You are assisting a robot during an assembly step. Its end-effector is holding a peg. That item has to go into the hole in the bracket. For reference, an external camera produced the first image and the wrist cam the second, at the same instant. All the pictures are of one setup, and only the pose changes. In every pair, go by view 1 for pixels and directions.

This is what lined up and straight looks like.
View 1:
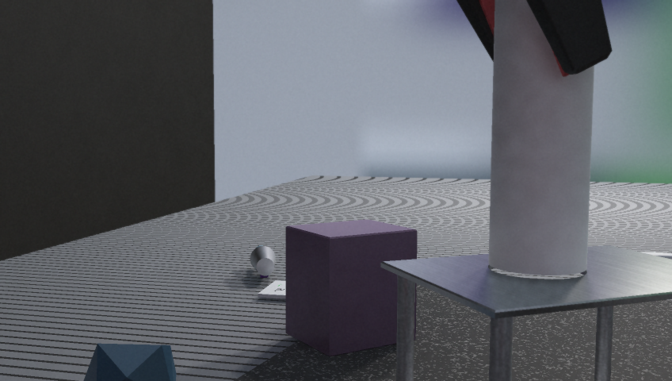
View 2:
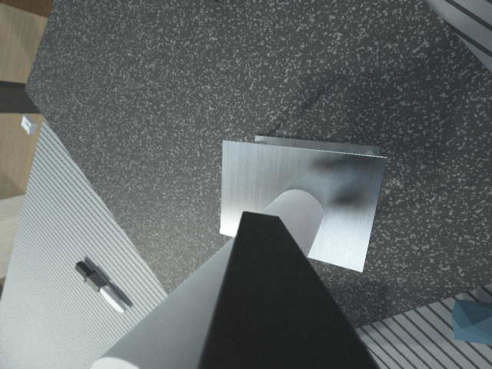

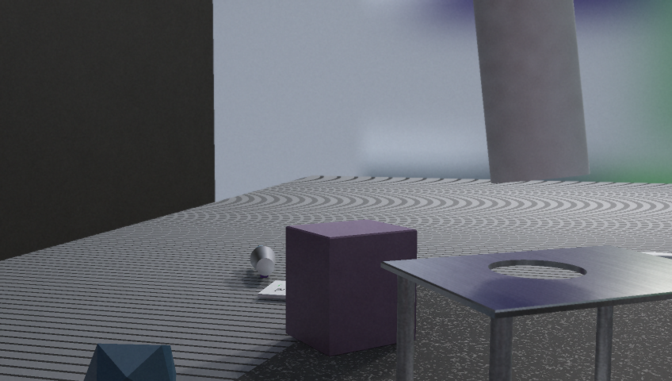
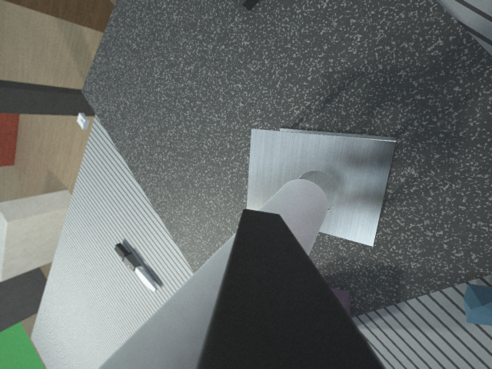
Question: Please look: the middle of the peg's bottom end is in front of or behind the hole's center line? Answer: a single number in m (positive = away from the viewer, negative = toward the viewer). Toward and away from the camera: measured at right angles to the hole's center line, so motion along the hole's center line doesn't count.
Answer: -0.0001
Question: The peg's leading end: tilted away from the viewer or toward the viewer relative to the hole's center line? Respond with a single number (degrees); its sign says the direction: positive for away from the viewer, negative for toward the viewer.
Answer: -3
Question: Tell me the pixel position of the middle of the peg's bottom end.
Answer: [539, 178]
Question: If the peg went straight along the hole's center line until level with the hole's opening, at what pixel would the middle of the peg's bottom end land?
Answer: [536, 268]
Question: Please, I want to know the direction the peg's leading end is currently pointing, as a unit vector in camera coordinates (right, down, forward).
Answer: [0.10, 0.99, 0.01]

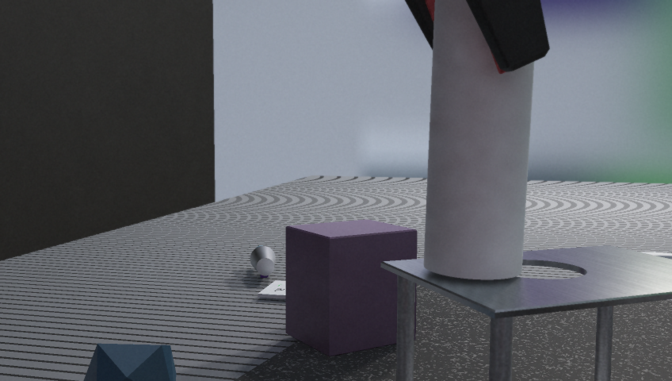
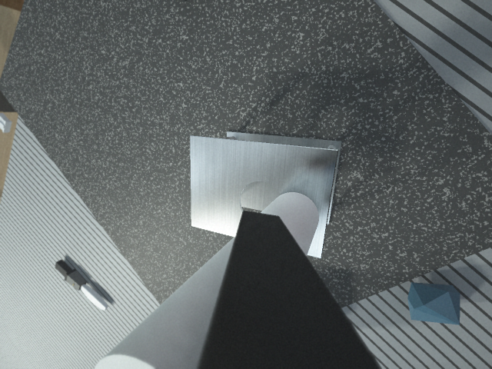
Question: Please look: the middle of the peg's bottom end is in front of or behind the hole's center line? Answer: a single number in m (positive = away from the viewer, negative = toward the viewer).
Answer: -0.0085
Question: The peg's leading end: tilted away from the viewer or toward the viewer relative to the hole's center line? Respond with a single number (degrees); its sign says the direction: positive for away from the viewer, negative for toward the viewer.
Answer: 1
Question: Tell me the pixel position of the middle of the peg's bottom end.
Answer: [472, 267]
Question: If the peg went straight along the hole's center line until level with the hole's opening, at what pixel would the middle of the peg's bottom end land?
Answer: [472, 271]
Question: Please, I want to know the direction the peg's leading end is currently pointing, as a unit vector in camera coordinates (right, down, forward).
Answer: [-0.03, 0.99, 0.12]
